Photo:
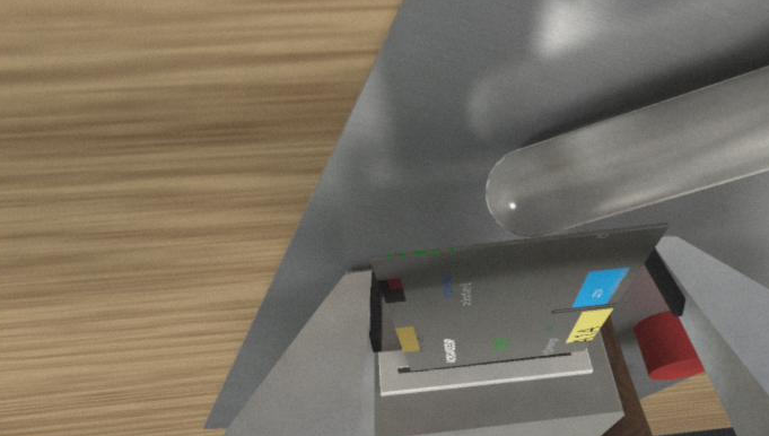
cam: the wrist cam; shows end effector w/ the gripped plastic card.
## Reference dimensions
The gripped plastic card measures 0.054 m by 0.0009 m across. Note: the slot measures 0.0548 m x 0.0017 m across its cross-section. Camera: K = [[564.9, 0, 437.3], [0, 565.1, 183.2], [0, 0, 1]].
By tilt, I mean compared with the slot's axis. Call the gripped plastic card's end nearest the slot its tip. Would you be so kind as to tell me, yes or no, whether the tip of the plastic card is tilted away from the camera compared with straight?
Yes

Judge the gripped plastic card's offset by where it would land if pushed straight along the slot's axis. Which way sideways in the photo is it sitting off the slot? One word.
right

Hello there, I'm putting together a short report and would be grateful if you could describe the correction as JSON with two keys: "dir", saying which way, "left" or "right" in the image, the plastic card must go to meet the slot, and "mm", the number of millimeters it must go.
{"dir": "left", "mm": 3}

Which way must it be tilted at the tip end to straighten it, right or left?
left

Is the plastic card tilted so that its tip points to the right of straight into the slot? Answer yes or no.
yes

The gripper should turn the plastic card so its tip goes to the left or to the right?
So the tip goes to the left.
